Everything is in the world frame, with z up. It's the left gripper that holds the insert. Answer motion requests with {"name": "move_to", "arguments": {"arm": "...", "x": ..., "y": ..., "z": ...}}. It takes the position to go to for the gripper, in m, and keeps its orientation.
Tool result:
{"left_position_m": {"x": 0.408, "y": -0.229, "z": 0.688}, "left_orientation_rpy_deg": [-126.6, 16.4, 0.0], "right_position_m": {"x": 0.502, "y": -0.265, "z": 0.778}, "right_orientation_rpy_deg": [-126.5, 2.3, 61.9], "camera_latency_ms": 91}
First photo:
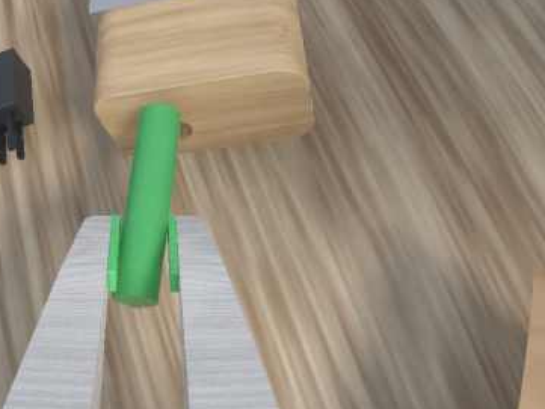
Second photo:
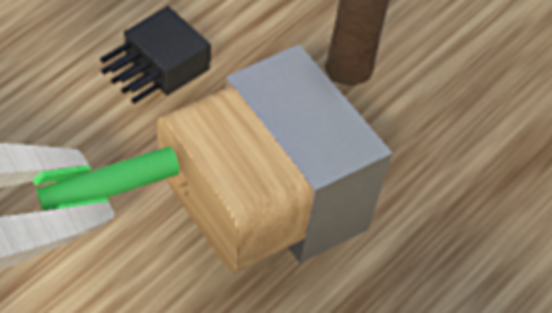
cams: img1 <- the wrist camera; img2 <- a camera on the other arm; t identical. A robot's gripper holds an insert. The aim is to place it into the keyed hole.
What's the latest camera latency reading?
91 ms
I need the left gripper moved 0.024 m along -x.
{"name": "move_to", "arguments": {"arm": "left", "x": 0.384, "y": -0.229, "z": 0.688}}
